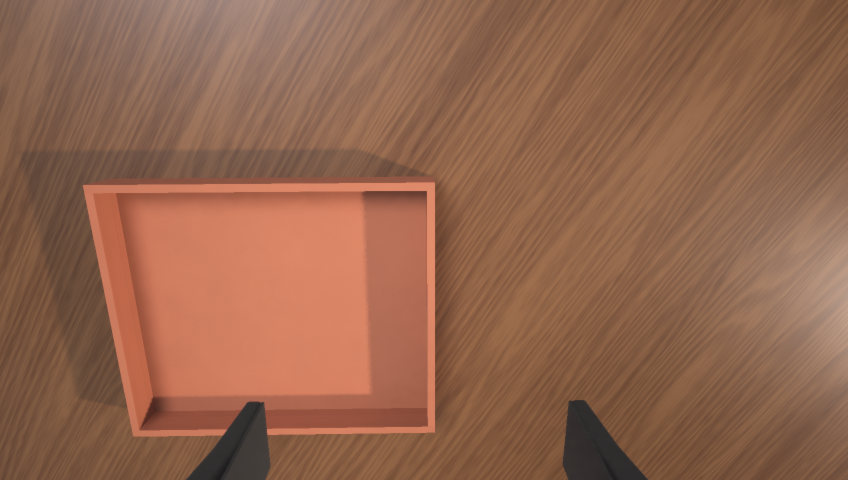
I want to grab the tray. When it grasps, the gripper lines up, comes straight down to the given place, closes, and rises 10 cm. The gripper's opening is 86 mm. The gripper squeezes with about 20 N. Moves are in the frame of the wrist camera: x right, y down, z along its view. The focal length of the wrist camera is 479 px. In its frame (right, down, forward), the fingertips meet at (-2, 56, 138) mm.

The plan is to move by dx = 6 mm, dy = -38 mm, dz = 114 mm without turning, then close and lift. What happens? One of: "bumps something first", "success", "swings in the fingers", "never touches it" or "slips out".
success

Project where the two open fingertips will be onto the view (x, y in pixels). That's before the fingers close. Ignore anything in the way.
(350, 274) and (512, 274)

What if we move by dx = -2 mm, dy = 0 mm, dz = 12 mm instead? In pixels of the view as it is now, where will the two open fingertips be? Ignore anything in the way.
(274, 419) and (548, 417)

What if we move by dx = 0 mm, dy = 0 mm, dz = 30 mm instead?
(295, 400) and (540, 398)

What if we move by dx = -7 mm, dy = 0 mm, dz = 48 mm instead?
(291, 384) and (512, 383)

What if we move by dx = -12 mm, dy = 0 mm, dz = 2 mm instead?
(227, 432) and (521, 430)

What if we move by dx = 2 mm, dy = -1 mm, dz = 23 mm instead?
(294, 404) and (549, 403)

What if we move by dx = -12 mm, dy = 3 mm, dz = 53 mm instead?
(280, 388) and (496, 387)
